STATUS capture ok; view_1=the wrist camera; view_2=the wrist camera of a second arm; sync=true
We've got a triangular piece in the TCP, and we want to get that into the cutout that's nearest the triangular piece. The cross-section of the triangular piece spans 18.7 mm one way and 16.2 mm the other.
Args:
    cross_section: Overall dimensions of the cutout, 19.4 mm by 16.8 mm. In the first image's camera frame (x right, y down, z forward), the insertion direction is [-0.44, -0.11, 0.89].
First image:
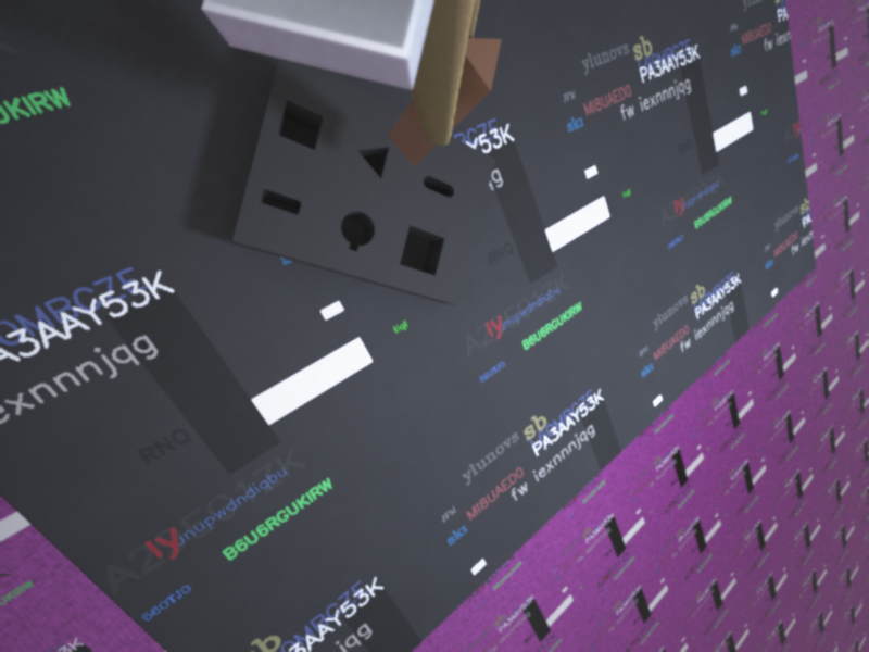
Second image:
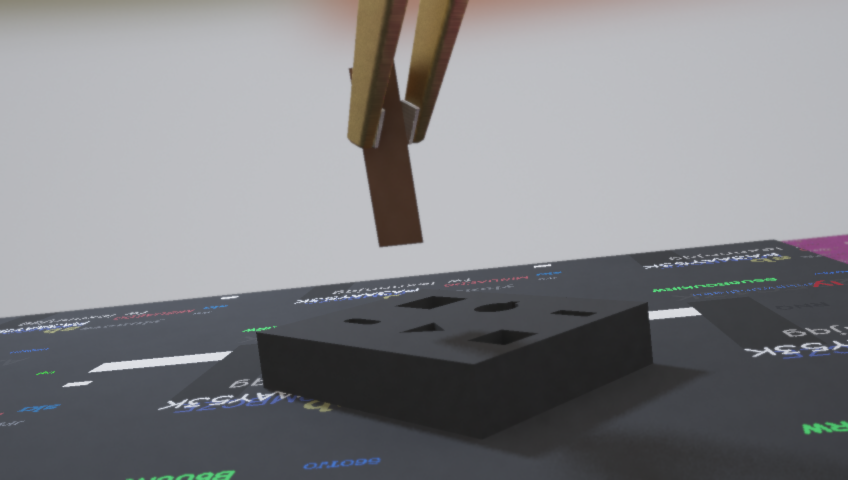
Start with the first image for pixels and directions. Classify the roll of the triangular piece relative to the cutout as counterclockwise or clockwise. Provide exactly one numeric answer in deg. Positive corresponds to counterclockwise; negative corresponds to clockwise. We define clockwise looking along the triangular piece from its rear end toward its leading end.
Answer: 1

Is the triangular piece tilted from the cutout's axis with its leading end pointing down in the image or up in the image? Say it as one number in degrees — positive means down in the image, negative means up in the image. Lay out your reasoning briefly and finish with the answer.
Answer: Leading end at (407, 145)
50 mm back along its center line: (453, 91)
If it were straight, that would be at (453, 102)
The difference has a component of 12.0 px up in the image
At about 2.82 px/mm, that's 12.0 / 2.82 = 4.3 mm
Its rear end leans asin(4.3 / 50) = 5° that way, so its leading end points down in the image
=> 5

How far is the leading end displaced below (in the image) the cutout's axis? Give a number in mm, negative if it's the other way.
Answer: 2.2
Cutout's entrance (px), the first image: (376, 158)
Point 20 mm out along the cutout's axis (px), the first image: (386, 147)
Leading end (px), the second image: (405, 242)
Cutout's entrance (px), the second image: (426, 328)
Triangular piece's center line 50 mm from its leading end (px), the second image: (384, 117)
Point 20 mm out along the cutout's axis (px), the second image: (420, 279)
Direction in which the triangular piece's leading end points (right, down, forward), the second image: [0.16, 0.97, 0.17]
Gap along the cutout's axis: 34.6 mm
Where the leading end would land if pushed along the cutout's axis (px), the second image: (415, 327)
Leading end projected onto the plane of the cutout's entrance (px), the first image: (387, 164)
